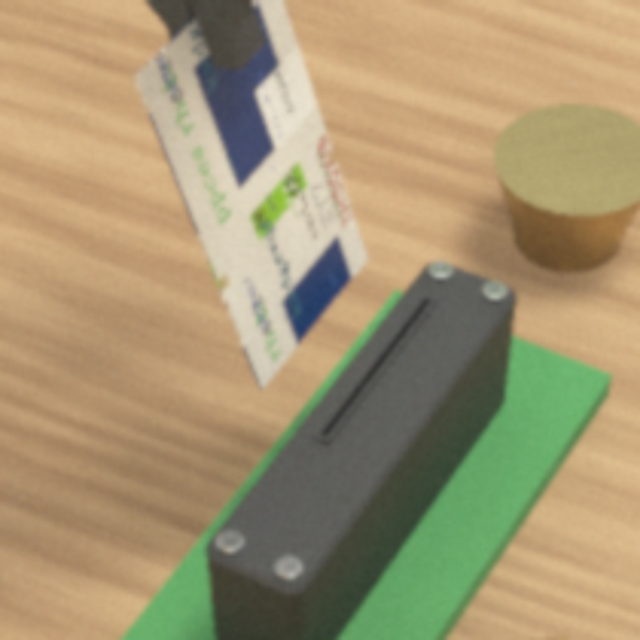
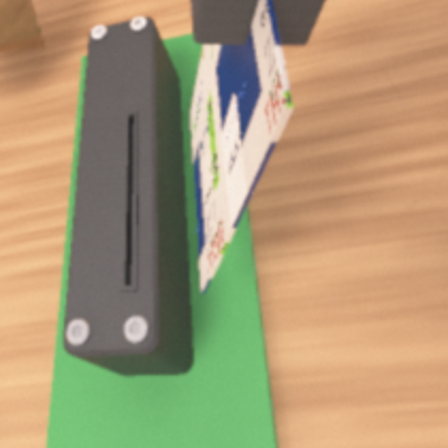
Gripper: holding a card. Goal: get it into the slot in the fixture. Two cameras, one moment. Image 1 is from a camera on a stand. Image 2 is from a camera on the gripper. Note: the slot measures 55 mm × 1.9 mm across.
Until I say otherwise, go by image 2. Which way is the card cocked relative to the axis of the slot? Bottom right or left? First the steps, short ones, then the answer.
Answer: Bottom at [196, 194]
50 mm back along its center line: [223, 93]
If it were straight, that would be at [142, 99]
The difference has a component of 79.2 px right
At about 4.77 px/mm, that's 79.2 / 4.77 = 16.6 mm
Its upper end leans asin(16.6 / 50) = 19° that way, so its bottom points left
Answer: left
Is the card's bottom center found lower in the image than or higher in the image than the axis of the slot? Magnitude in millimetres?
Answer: lower, 4.6 mm
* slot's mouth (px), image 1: [377, 365]
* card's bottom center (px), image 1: [315, 323]
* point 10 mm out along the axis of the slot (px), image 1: [378, 336]
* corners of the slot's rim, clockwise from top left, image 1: [424, 298], [431, 301], [327, 436], [320, 433]
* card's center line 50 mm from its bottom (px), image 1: [253, 151]
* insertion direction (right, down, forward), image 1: [0.02, 0.54, 0.84]
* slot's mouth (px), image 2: [129, 191]
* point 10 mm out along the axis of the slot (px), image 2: [118, 177]
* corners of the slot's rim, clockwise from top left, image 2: [128, 115], [134, 114], [131, 283], [124, 284]
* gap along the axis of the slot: 1.2 mm
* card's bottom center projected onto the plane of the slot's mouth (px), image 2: [197, 196]
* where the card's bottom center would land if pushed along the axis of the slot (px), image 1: [315, 326]
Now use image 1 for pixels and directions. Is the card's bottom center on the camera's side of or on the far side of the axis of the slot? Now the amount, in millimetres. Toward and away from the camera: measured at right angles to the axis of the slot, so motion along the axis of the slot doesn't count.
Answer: far side, 13.8 mm
